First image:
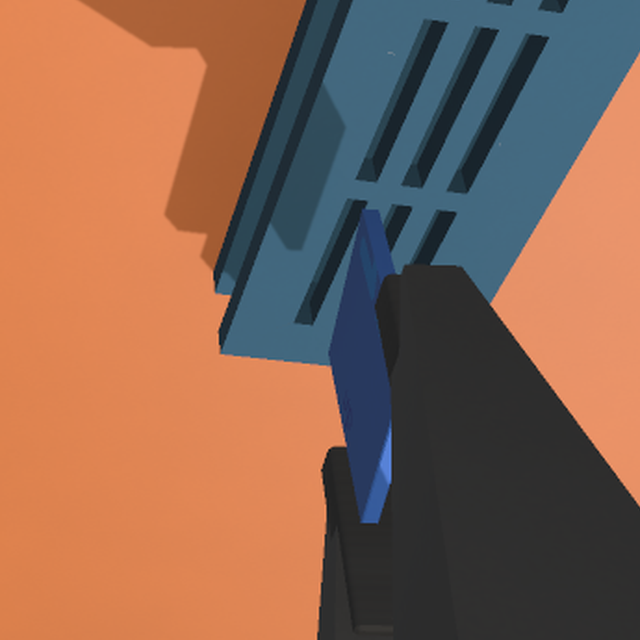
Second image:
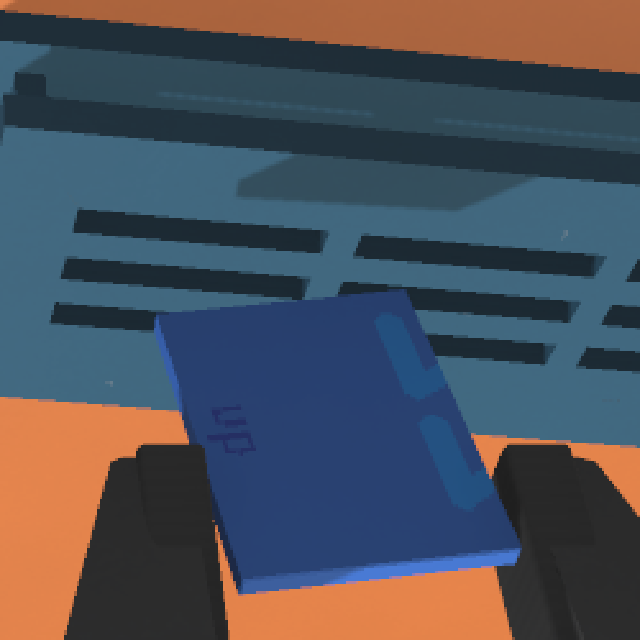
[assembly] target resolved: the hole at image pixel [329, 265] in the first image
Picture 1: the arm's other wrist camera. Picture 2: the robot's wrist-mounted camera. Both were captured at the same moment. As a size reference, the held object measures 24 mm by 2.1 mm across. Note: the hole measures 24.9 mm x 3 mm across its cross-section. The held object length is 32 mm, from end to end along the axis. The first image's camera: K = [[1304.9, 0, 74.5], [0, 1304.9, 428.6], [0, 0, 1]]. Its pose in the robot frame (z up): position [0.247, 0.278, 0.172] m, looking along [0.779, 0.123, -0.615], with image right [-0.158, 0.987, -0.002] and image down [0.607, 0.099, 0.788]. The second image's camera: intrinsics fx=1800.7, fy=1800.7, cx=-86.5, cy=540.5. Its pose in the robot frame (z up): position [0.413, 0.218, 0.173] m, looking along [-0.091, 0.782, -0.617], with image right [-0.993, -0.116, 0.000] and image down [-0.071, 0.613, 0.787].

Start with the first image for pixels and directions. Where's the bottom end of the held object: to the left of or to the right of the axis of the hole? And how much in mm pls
2.6 mm right
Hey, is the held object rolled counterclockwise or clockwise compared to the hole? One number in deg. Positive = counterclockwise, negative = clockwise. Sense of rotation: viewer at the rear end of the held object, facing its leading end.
7
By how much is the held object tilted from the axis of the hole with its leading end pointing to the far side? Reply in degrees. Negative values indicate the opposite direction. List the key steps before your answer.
Leading end at (352, 283)
30 mm back along its center line: (387, 442)
If it were straight, that would be at (384, 466)
The difference has a component of 20.5 px to the near side
At about 4.98 px/mm, that's 20.5 / 4.98 = 4.1 mm
Its rear end leans asin(4.1 / 30) = 8° that way, so its leading end points to the far side
=> 8
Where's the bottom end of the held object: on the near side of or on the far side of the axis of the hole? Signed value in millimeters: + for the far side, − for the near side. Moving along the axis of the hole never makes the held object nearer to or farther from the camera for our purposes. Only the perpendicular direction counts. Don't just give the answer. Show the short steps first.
The first image: leading end at (352, 283), hole at (329, 265)
The second image: leading end at (278, 308), hole at (200, 231)
Let g be the gap along the axis, d the offset away from the first image's camera, and s the offset to the right in the first image
s ≈ 2.6 mm
In the first image it looks 3.0 mm out along the axis: 0.72 g + 0.7 d - 0.01 s = 3.0
In the second image it looks 6.1 mm across the axis (right is positive): -1.0 d + 0.09 s = 6.1
Solving: g = 9.9 mm, d = -5.9 mm
=> -5.9
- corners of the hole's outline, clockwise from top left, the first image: (347, 198), (368, 201), (312, 325), (293, 323)
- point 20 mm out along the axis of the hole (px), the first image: (346, 373)
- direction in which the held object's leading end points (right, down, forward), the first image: [0.01, -0.70, 0.72]
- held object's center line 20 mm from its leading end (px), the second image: (339, 465)
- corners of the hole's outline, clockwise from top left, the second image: (77, 208), (329, 231), (320, 254), (72, 232)
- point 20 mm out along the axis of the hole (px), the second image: (222, 382)
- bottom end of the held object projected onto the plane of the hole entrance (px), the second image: (266, 236)
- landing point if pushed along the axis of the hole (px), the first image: (342, 231)
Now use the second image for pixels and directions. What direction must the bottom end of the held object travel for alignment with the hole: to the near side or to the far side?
near side
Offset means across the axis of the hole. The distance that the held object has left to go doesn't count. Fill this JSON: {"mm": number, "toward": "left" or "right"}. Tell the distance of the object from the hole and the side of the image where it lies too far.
{"mm": 6.1, "toward": "right"}
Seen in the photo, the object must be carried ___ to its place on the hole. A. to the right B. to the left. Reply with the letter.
B
